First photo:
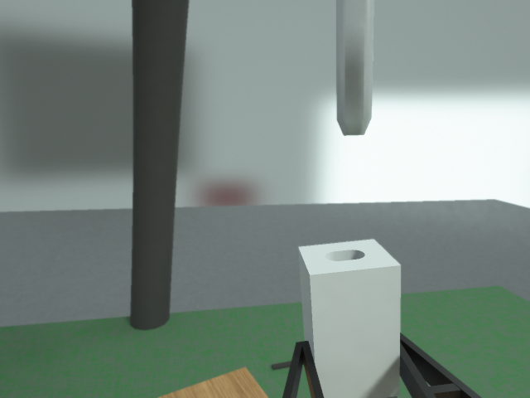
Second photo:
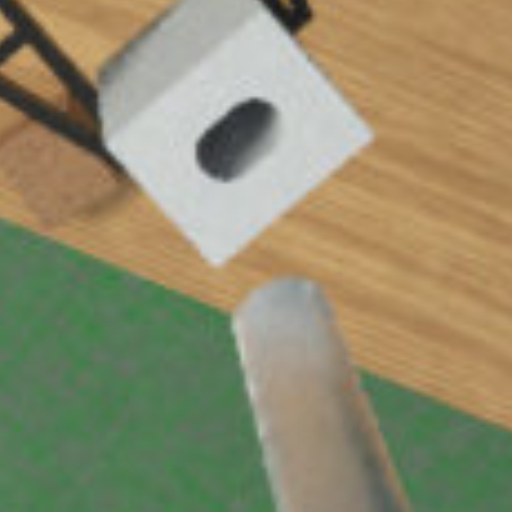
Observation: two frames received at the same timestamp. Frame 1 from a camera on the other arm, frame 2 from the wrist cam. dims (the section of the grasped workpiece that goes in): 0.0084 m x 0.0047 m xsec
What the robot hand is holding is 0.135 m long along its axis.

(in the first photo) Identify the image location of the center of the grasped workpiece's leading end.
[353, 135]
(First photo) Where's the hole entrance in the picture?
[345, 255]
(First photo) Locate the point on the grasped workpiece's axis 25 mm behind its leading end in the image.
[354, 26]
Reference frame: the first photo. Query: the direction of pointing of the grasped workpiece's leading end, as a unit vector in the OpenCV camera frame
[0.04, 0.98, 0.21]
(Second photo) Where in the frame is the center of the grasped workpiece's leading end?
[275, 297]
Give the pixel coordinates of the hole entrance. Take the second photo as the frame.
[239, 140]
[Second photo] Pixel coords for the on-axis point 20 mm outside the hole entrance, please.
[261, 187]
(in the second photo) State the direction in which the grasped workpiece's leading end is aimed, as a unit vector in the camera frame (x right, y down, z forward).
[0.03, -0.23, 0.97]
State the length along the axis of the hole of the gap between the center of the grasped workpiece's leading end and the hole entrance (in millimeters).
28.9 mm
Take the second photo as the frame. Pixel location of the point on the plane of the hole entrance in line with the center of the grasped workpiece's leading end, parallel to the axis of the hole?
[242, 214]
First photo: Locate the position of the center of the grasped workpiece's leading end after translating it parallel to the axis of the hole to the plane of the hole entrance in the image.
[356, 244]
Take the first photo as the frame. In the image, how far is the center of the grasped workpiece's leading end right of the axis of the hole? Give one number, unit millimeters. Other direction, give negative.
2.9
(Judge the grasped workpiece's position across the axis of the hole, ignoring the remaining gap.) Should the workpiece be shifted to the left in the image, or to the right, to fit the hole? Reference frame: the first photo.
It should be shifted to the left.
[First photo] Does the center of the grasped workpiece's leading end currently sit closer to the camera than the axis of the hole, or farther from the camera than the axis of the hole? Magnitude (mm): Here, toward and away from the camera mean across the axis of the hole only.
farther, 7.1 mm
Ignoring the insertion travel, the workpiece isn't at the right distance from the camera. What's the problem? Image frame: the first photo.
It's too far from the camera.
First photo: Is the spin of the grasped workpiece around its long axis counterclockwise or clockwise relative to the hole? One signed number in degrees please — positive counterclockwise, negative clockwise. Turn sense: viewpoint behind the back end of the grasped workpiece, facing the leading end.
-15.6
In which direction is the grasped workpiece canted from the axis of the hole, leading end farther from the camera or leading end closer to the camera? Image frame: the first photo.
closer
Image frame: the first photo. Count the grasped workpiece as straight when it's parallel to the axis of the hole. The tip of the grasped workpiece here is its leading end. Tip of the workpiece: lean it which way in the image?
Right
